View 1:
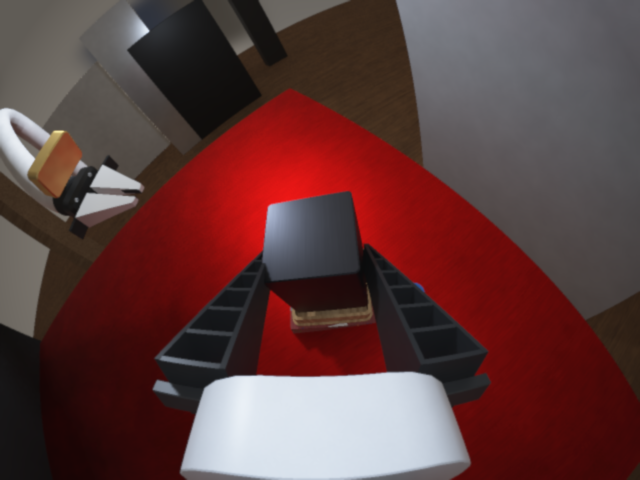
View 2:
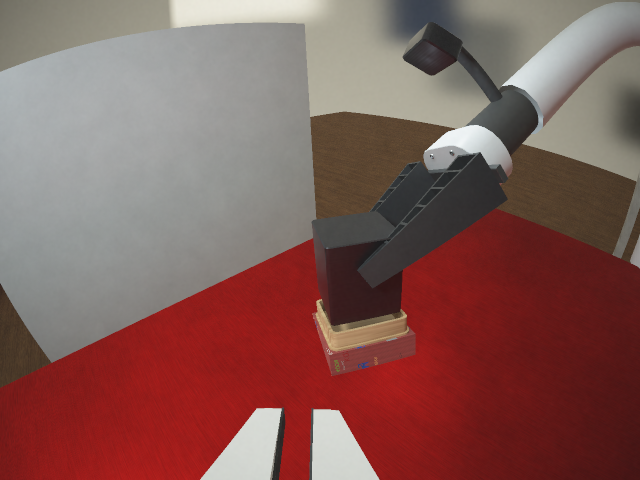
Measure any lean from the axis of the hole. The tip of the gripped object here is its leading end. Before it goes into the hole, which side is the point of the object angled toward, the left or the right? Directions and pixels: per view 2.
It's angled toward the left.

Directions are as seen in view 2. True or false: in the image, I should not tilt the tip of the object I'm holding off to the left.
True

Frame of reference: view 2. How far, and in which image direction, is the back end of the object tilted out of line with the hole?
2° to the right

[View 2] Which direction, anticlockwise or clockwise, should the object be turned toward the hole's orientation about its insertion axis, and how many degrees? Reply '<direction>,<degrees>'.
anticlockwise,2

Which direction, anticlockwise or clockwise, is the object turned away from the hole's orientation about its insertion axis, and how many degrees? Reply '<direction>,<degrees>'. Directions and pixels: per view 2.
clockwise,2

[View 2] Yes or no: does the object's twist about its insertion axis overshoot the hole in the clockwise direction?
Yes

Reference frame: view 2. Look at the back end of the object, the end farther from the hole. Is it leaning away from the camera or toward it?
Toward it

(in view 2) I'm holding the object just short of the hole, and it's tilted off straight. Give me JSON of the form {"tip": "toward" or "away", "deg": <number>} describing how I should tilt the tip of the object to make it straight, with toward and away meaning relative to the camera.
{"tip": "toward", "deg": 8}

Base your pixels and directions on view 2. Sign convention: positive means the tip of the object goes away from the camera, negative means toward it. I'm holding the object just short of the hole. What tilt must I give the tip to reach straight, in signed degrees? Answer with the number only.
-8
